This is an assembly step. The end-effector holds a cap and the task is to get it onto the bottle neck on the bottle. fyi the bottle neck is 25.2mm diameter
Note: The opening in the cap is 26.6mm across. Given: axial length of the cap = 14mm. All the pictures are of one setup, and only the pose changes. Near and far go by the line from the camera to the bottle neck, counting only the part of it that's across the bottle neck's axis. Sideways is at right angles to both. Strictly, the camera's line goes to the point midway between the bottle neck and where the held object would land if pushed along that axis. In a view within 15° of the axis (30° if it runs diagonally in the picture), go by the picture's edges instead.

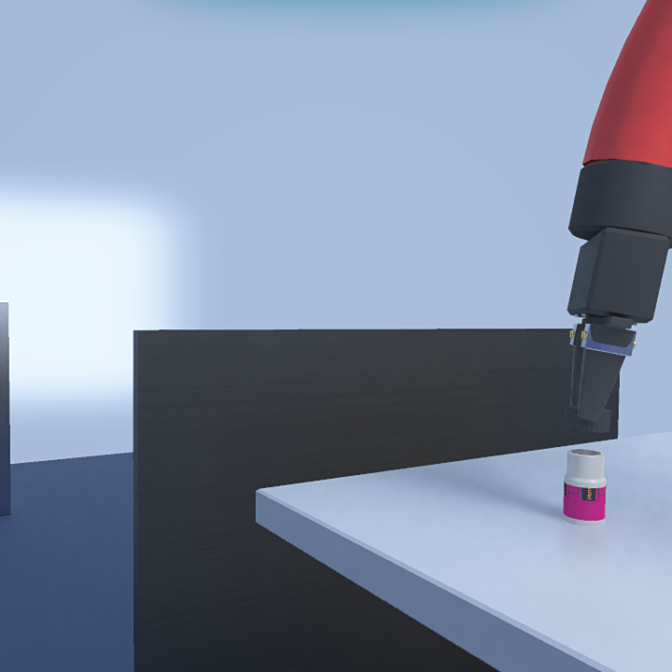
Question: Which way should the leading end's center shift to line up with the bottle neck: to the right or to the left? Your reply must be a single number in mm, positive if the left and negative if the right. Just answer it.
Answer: +0.1

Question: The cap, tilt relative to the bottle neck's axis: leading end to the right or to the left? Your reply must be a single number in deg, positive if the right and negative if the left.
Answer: -3

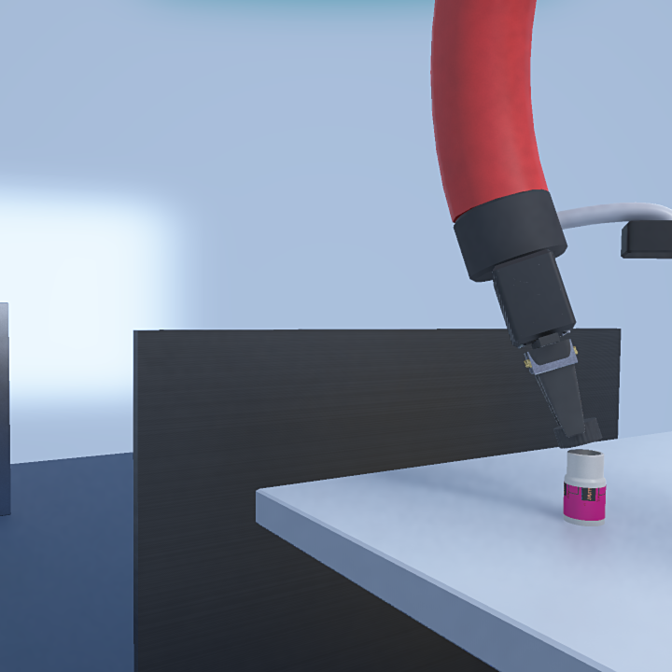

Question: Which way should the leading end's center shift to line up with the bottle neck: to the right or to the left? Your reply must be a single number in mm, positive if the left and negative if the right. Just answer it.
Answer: -3.5

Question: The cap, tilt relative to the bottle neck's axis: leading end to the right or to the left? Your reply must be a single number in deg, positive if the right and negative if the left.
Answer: +19
